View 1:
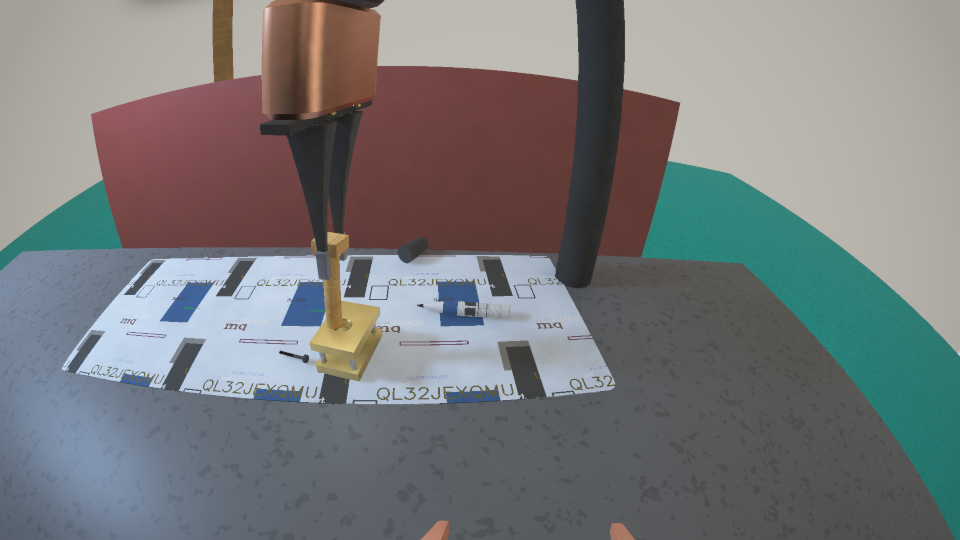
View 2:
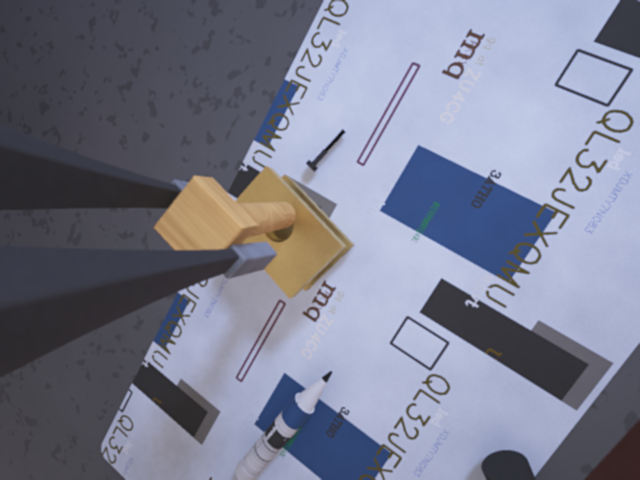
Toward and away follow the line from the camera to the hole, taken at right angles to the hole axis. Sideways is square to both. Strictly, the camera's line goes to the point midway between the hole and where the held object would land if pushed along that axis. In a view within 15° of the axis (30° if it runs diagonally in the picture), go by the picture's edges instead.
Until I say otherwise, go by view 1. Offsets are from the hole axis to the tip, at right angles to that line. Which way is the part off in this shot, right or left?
It's off to the left.
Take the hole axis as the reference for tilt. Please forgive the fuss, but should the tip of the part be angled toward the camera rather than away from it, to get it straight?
No
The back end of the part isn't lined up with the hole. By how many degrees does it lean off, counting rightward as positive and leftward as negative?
+5°
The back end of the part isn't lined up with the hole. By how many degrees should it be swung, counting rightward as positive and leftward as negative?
-5°
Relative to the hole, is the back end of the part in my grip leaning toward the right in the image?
Yes
